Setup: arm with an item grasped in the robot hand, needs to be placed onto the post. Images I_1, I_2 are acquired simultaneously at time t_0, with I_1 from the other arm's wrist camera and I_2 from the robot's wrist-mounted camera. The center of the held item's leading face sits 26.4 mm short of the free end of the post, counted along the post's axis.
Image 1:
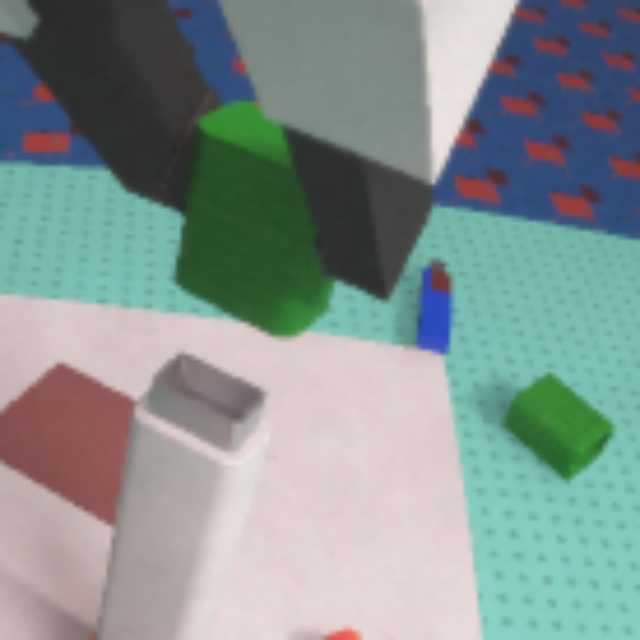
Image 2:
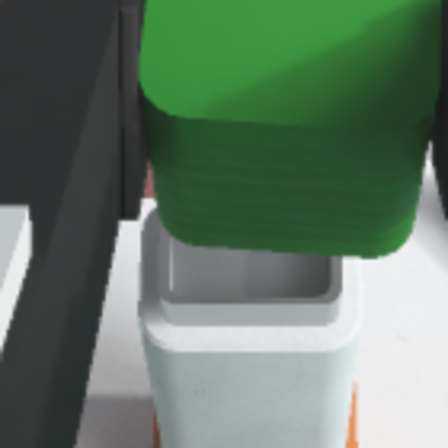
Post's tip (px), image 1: [209, 387]
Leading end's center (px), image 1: [251, 293]
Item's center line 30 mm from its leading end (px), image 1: [280, 155]
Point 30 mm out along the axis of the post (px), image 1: [235, 267]
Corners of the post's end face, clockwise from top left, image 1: [148, 380], [180, 350], [270, 393], [240, 426]
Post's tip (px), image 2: [250, 247]
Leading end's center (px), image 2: [288, 165]
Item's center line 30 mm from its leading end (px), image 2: [291, 44]
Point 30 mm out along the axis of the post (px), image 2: [247, 149]
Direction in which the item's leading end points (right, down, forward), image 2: [0.00, 0.58, 0.82]
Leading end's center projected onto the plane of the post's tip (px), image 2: [286, 250]
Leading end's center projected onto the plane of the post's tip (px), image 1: [227, 397]
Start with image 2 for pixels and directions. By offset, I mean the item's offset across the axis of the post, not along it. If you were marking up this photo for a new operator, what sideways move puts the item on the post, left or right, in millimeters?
Left, 4.4 mm
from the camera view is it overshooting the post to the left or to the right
to the right
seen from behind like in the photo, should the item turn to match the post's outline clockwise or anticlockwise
anticlockwise
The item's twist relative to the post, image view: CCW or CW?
CW
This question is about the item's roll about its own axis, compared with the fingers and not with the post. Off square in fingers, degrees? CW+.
+4°
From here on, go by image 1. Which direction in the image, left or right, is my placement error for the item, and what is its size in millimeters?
Right, 4.0 mm
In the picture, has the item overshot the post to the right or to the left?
It has overshot to the right.
